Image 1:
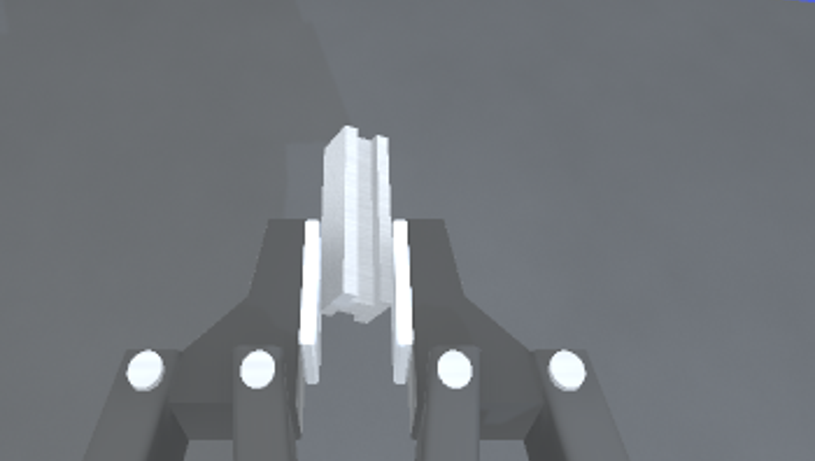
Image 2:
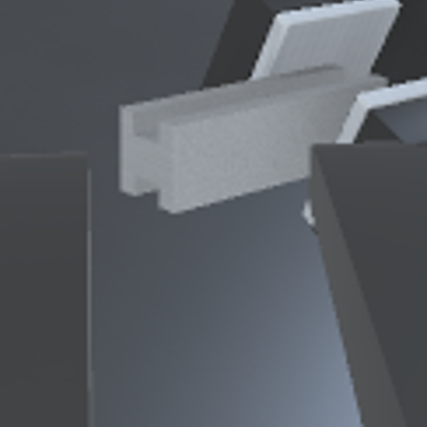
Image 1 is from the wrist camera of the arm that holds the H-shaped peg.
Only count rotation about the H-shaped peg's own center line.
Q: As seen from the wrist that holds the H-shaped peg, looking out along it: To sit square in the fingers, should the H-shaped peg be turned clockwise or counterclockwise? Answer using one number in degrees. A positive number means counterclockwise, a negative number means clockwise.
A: 28
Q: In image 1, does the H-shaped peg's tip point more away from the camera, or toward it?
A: Away
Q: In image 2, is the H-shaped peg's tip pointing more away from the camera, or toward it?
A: Toward
